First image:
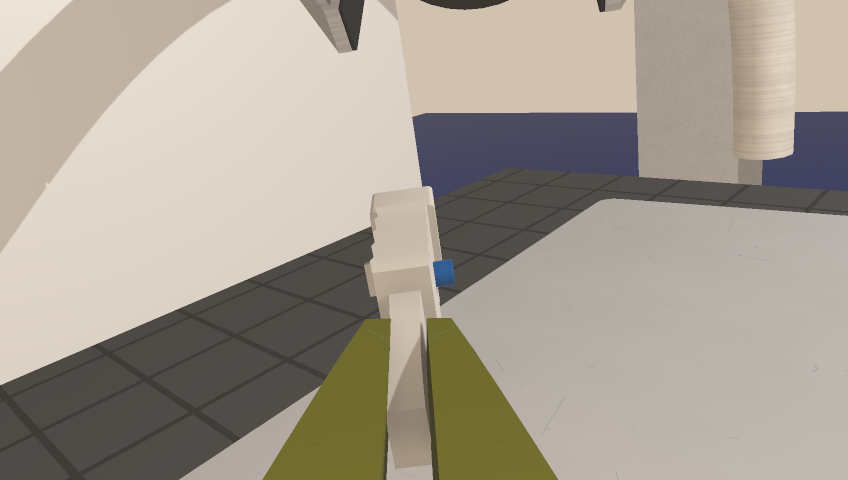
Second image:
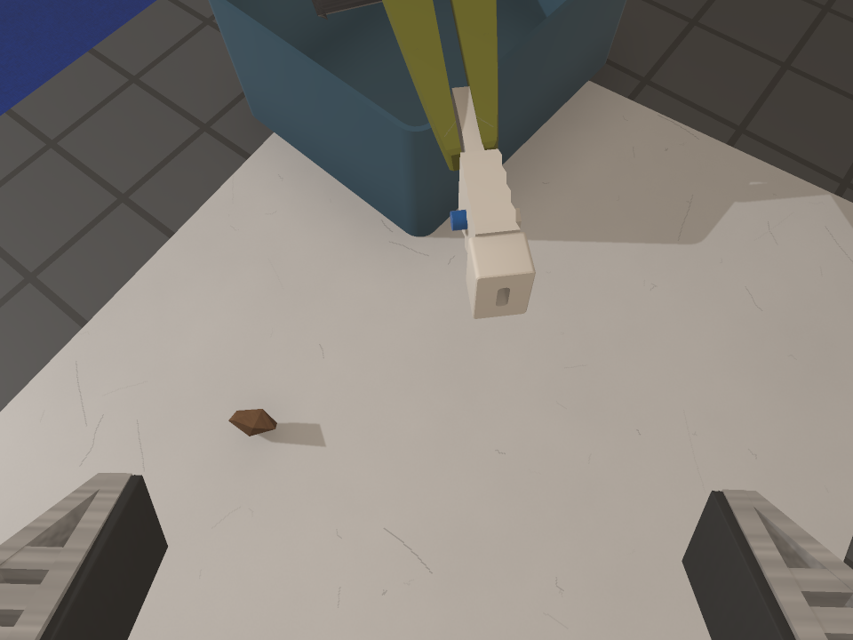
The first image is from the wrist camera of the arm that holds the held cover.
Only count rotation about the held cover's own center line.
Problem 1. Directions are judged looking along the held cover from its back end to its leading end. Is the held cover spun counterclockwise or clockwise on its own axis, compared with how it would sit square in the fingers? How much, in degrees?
Counterclockwise, 8.1°

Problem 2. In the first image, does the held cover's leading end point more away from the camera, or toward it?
Away

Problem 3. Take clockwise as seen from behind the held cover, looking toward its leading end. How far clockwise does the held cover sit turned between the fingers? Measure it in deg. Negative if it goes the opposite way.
-8.1

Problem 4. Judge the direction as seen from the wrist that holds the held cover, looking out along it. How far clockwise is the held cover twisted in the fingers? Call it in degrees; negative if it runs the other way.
-8.1
